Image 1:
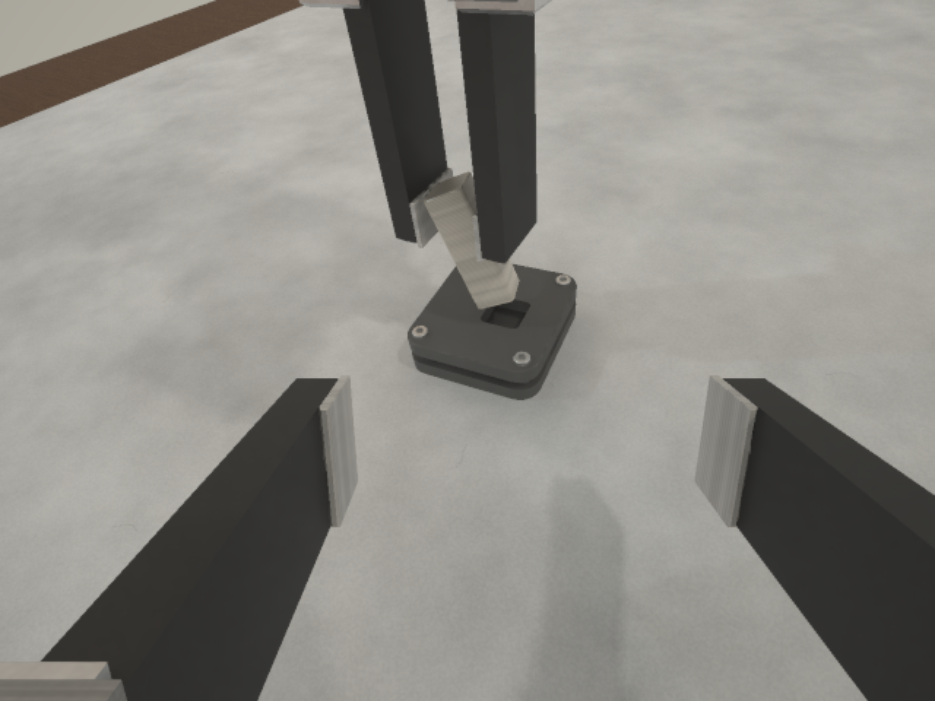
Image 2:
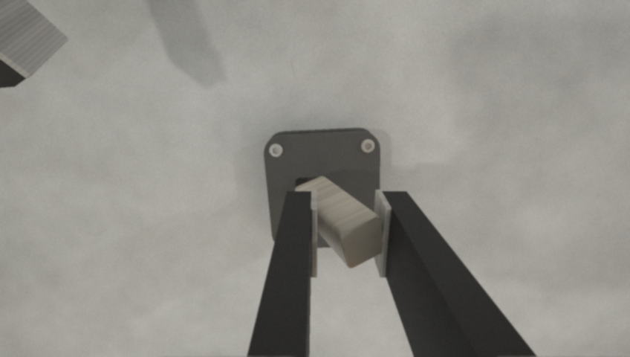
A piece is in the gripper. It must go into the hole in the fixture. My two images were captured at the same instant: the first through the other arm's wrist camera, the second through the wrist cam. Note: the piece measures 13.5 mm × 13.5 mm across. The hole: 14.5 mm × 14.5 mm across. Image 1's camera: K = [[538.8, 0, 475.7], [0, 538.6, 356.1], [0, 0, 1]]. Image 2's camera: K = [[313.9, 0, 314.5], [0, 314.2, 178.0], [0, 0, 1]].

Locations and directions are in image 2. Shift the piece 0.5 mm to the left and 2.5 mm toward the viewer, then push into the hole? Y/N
No. That move goes the wrong way. Swing the piece's tail end 21° to the left, pivoting on its leading end. Roll it 14° clockwise, as seen from its tail end. Shift the piece 0.5 mm to the left and 2.5 mm away from the viewer. Then slide it straight in.
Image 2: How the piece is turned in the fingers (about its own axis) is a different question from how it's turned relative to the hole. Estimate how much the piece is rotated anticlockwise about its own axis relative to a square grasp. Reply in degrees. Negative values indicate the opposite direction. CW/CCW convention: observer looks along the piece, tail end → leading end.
+17
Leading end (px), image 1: [499, 294]
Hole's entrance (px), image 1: [505, 311]
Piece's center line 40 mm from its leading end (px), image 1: [448, 188]
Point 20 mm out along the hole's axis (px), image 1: [501, 266]
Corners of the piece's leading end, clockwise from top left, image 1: [486, 289], [519, 280], [513, 301], [478, 309]
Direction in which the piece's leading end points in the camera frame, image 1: [0.41, 0.74, 0.53]
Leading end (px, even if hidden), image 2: [313, 195]
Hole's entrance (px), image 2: [312, 193]
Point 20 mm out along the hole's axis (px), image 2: [312, 211]
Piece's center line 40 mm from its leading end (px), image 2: [362, 241]
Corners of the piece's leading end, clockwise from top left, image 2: [294, 188], [323, 175], [331, 202], [304, 215]
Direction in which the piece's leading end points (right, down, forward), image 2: [-0.36, -0.28, 0.89]
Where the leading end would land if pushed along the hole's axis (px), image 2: [313, 187]
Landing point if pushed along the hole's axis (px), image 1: [501, 315]
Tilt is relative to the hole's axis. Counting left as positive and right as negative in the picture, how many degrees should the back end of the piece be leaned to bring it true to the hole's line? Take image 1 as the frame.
-18°
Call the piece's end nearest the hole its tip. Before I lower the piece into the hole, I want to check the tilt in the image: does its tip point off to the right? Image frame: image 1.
Yes
